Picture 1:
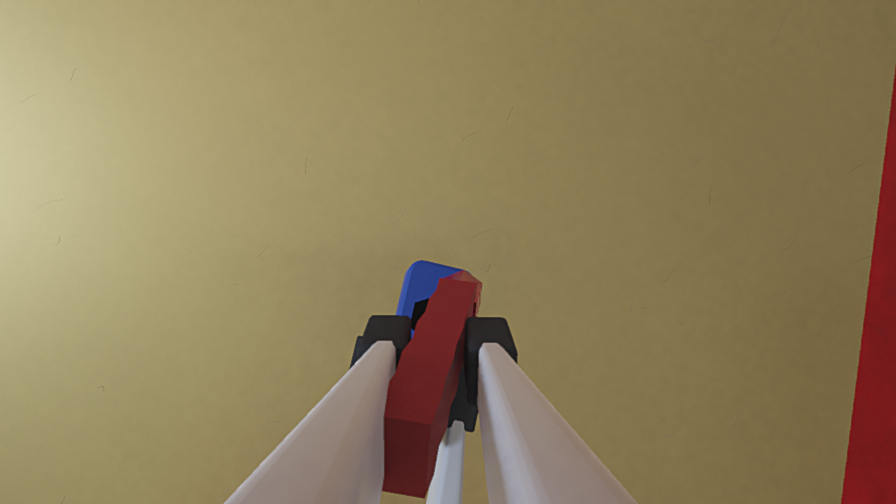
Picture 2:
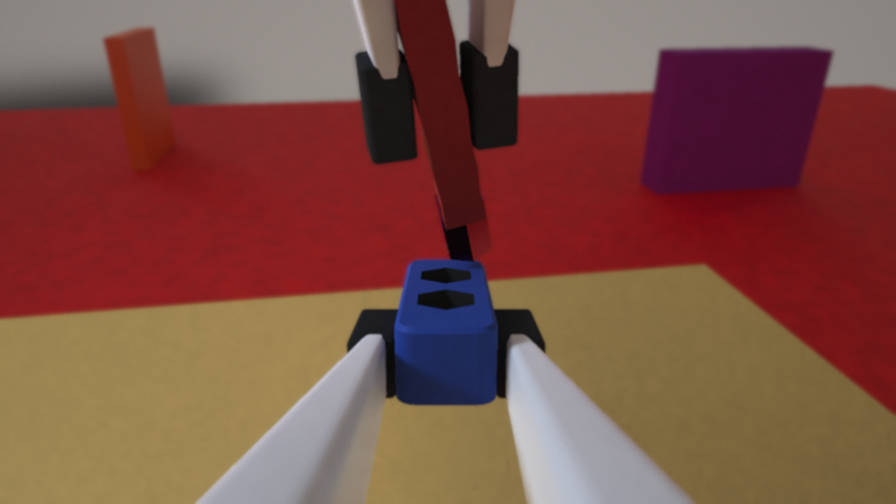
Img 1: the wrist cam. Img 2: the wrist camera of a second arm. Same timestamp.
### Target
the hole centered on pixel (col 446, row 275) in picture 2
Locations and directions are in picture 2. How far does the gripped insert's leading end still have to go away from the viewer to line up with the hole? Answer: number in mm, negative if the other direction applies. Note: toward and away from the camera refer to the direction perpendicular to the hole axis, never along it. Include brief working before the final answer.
Tip at (468, 247), hole at (446, 275)
Gap along the axis ≈ 4.8 mm
Pushed straight in, it lands at (468, 264)
Its miss has a component of 10.4 px away from the viewer
Scale that way ≈ 1.04 px/mm
Offset = 10.4 / 1.04 = 10.0 mm
Final answer: -10.0

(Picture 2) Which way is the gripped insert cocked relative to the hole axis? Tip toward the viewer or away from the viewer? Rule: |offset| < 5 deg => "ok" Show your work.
If it were straight, the gripped insert would be seen about 77° from end-on
It's seen about 50° from end-on
Its tail end leans 77 - 50 = 27° toward the viewer, so its tip points away from the viewer
Final answer: Away

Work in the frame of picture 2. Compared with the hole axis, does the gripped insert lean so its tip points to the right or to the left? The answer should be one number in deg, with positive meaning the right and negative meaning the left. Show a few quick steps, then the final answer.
Tip at (468, 247)
50 mm back along its center line: (431, 69)
If it were straight, that would be at (470, 48)
The difference has a component of 37.7 px to the left
At about 4.39 px/mm, that's 37.7 / 4.39 = 8.6 mm
Its tail end leans asin(8.6 / 50) = 10° that way, so its tip points to the right
Final answer: 10

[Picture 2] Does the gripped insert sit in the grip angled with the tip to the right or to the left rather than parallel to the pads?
Right

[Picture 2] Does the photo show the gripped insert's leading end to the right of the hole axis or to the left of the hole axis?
Right

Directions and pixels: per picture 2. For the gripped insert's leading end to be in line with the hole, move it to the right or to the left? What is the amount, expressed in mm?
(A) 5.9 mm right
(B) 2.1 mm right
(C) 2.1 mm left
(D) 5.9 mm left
D

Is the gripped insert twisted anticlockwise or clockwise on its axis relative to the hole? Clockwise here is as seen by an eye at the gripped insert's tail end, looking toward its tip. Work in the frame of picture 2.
Anticlockwise

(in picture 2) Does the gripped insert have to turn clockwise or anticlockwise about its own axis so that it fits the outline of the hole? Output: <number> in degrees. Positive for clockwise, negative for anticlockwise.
8
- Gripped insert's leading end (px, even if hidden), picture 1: (462, 290)
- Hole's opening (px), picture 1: (432, 319)
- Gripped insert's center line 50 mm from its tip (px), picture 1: (431, 371)
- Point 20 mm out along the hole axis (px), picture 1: (441, 319)
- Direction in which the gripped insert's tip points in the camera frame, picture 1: [0.15, -0.29, 0.95]
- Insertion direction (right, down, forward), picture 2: [0.00, 0.97, 0.24]
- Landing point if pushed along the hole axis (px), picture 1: (459, 290)

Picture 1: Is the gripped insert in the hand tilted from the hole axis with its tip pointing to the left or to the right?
Right

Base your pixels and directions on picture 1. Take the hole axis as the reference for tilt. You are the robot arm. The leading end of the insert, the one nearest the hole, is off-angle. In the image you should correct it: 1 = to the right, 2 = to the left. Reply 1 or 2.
2

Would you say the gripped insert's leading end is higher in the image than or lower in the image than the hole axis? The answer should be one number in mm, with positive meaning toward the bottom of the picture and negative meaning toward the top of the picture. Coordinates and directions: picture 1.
-8.3

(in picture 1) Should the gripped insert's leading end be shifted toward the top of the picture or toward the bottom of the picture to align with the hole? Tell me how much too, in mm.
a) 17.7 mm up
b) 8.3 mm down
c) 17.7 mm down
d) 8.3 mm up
b
